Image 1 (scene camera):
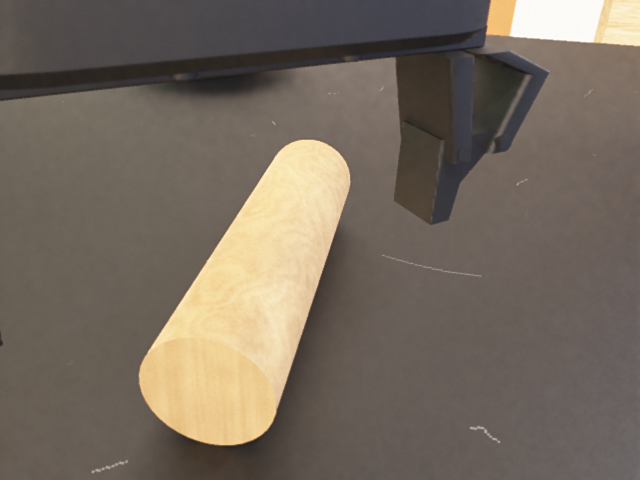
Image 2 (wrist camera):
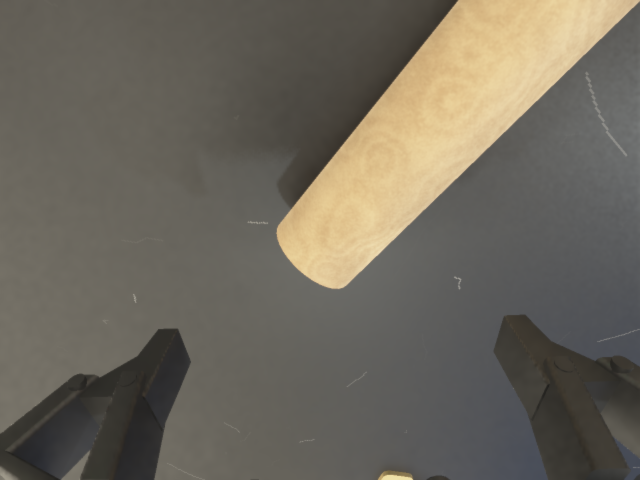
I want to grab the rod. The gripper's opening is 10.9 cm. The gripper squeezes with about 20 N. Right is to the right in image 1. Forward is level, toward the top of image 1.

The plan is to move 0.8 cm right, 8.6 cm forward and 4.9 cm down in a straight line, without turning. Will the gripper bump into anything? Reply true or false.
false
